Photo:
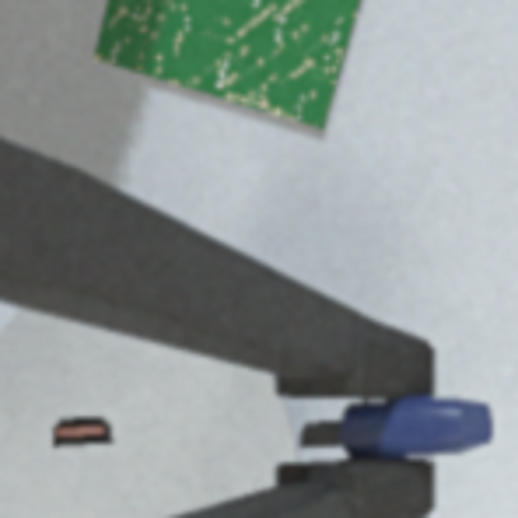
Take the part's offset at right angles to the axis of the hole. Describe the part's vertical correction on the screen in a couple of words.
Move it up

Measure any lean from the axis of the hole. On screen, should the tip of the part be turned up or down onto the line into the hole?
up

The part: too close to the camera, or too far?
Too far

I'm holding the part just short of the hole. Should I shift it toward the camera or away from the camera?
I should shift it toward the camera.

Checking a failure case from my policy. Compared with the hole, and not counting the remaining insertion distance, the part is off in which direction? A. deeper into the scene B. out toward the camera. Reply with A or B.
A
